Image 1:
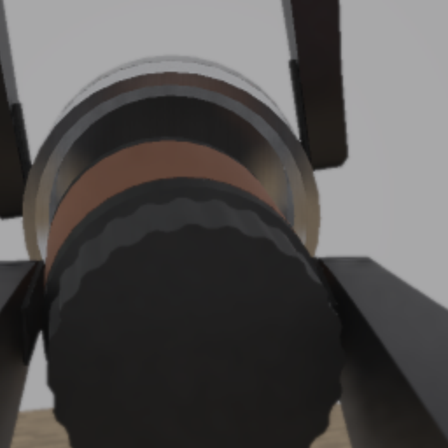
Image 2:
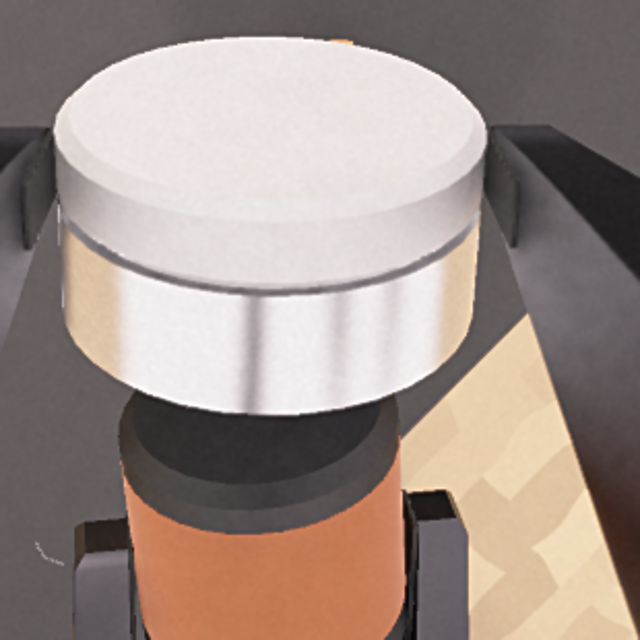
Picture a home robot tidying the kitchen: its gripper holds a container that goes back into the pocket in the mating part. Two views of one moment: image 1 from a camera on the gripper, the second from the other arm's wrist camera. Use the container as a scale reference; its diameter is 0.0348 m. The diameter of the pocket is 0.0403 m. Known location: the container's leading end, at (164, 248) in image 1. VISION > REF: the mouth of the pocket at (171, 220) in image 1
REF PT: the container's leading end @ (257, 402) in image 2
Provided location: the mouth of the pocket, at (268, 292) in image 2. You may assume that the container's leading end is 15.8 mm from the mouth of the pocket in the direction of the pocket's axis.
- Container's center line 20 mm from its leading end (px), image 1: (175, 289)
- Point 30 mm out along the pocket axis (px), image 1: (171, 275)
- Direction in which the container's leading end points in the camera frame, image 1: [-0.09, -0.24, 0.97]
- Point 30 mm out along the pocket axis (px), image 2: (264, 496)
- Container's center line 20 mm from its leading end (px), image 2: (268, 530)
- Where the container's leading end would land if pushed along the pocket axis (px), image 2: (259, 291)
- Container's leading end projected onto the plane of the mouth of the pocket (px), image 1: (165, 221)
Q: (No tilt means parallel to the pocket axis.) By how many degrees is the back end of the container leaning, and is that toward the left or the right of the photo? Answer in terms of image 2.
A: 5°, toward the right.
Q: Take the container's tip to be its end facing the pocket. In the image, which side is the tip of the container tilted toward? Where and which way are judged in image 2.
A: Left
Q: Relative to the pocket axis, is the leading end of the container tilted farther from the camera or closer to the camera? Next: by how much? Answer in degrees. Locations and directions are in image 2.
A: 1 degree closer
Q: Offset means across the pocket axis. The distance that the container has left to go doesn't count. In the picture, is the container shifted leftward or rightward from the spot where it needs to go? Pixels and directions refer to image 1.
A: It's shifted leftward.
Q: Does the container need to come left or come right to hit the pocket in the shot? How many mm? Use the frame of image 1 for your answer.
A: Right, 1.1 mm
